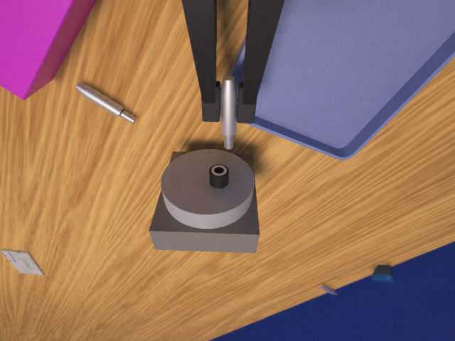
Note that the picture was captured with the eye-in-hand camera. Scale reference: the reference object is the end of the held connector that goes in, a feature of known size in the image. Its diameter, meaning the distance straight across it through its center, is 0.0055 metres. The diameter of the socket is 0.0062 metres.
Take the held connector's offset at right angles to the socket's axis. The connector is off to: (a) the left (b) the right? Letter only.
b

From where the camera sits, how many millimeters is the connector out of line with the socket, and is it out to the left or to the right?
5.6 mm, to the right

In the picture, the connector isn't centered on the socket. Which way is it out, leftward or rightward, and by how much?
Rightward, 5.6 mm

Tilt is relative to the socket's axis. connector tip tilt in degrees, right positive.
2.0

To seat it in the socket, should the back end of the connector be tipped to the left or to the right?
right

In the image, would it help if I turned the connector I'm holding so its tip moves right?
No

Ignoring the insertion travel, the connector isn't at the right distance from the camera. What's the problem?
It's too far from the camera.
